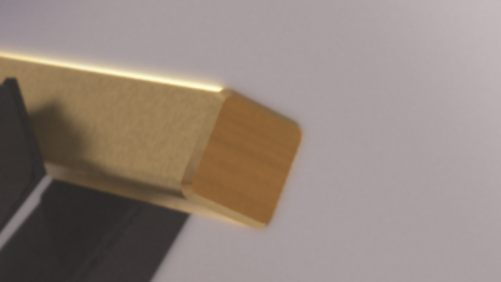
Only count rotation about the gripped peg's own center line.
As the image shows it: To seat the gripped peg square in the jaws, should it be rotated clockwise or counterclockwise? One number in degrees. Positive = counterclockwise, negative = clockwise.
+22
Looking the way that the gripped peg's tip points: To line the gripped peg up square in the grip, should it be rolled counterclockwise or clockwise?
Clockwise
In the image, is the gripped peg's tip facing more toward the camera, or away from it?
Toward
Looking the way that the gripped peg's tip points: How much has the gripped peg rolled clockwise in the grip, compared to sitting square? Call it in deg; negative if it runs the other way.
-22
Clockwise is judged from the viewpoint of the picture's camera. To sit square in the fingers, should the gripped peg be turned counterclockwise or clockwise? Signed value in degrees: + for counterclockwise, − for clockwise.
+22
